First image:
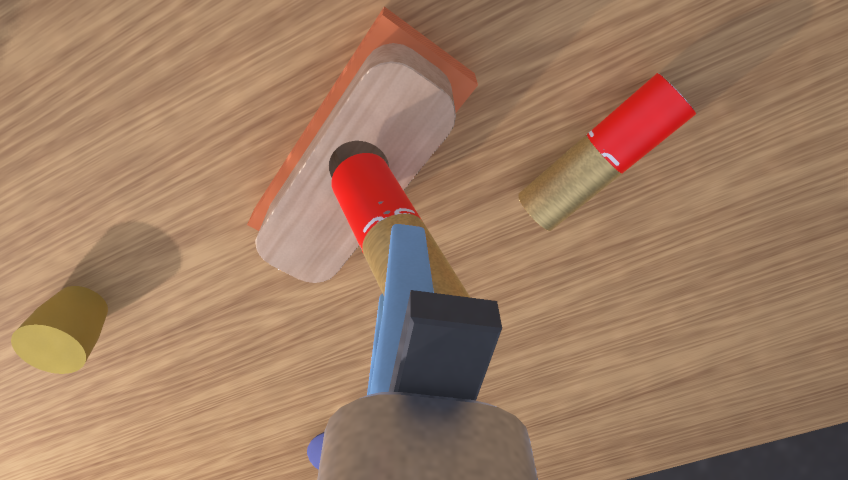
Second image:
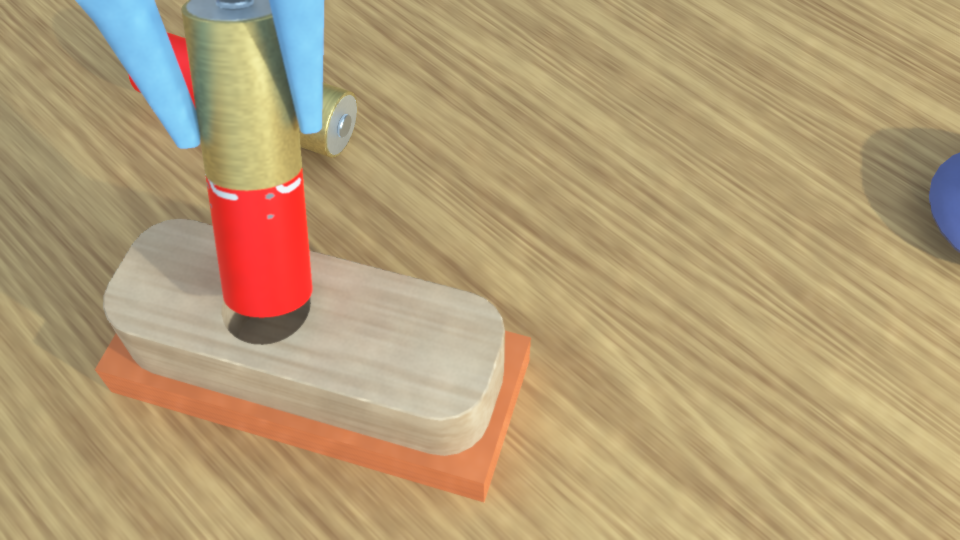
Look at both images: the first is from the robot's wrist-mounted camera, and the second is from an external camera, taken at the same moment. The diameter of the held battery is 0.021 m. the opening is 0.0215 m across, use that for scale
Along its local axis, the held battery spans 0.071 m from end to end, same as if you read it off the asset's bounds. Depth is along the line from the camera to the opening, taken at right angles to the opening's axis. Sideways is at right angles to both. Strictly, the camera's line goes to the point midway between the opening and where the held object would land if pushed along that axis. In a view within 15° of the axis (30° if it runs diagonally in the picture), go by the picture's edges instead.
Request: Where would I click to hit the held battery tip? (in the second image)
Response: [268, 292]

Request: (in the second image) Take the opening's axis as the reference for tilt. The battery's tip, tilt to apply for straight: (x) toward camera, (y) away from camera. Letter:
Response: y

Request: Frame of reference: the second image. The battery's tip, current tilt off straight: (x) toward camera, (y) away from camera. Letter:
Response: x

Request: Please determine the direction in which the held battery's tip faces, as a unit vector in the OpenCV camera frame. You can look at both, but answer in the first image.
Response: [-0.38, -0.65, 0.66]

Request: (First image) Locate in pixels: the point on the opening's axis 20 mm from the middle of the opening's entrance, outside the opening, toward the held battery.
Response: [354, 197]

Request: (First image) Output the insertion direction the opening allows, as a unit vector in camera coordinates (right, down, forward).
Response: [0.00, -0.57, 0.82]

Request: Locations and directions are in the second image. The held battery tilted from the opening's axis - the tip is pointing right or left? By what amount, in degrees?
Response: 11 degrees left

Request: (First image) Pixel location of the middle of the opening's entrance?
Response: [359, 168]

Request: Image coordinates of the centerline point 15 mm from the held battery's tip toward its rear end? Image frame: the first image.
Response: [374, 203]

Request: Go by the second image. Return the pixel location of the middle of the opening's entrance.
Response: [266, 305]

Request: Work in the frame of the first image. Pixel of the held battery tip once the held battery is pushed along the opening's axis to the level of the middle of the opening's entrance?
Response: [361, 172]

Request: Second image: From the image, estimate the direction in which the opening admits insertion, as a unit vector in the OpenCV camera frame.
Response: [0.01, 0.54, 0.84]

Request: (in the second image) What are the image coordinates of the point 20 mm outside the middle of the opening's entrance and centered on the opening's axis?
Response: [249, 260]

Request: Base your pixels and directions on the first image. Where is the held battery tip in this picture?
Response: [360, 177]

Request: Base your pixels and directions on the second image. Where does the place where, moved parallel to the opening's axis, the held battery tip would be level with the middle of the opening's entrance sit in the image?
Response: [271, 302]

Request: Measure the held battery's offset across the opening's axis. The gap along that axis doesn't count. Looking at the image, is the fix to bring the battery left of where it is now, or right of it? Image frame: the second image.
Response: The fix is to bring it left.

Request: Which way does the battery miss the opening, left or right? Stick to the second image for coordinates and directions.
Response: right

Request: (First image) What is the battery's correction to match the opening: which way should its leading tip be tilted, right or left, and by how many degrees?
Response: Right, 24 degrees
